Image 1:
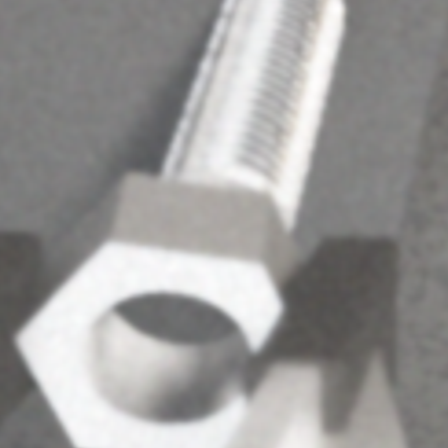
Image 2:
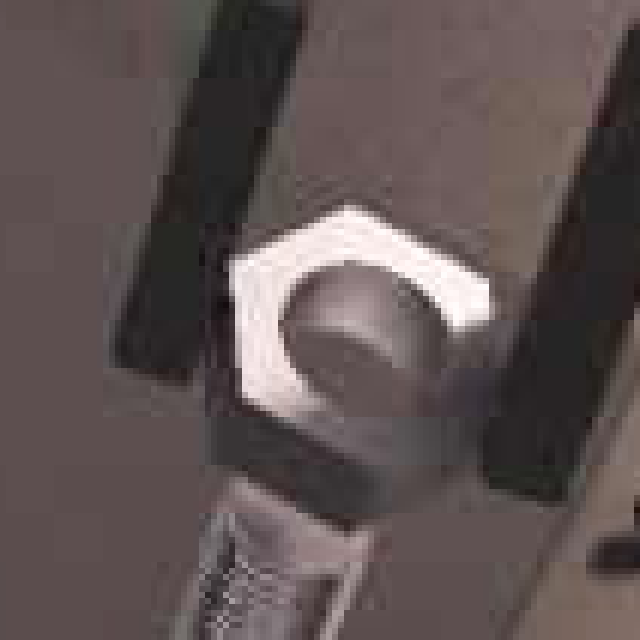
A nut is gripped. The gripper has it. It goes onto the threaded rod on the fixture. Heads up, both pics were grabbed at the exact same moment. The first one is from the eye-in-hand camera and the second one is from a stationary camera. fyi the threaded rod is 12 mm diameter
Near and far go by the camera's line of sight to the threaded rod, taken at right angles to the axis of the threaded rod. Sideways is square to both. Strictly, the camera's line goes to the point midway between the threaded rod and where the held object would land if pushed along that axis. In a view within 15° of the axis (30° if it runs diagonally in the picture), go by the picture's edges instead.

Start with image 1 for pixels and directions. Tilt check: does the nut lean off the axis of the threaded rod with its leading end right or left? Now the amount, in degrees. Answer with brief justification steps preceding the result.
Leading end at (184, 280)
10 mm back along its center line: (168, 357)
If it were straight, that would be at (159, 357)
The difference has a component of 8.2 px right
At about 13.46 px/mm, that's 8.2 / 13.46 = 0.6 mm
Its tail end leans asin(0.6 / 10) = 3° that way, so its leading end points left
Final answer: Left, 3°
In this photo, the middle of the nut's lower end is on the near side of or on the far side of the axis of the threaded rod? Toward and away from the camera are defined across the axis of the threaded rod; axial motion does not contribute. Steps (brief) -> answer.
Image 1: leading end at (184, 280), threaded rod at (219, 226)
Image 2: leading end at (330, 404), threaded rod at (302, 508)
Let g be the gap along the axis, d the offset away from image 1's camera, and s the offset to the right in image 1
s ≈ -1.4 mm
In image 1 it looks 4.9 mm out along the axis: 0.58 g + 0.82 d + 0.01 s = 4.9
In image 2 it looks 7.9 mm out along the axis: 0.51 g - 0.84 d - 0.19 s = 7.9
Solving: g = 11.5 mm, d = -2.1 mm
Final answer: Near side
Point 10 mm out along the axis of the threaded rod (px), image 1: (197, 295)
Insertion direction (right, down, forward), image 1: [-0.03, -0.47, 0.88]
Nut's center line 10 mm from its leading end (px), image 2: (365, 339)
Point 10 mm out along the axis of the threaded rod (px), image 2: (327, 444)
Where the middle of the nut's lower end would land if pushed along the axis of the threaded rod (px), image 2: (301, 479)
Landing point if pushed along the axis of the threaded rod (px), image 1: (209, 202)
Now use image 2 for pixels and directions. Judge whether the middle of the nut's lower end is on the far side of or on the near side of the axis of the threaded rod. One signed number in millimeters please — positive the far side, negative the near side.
+2.4
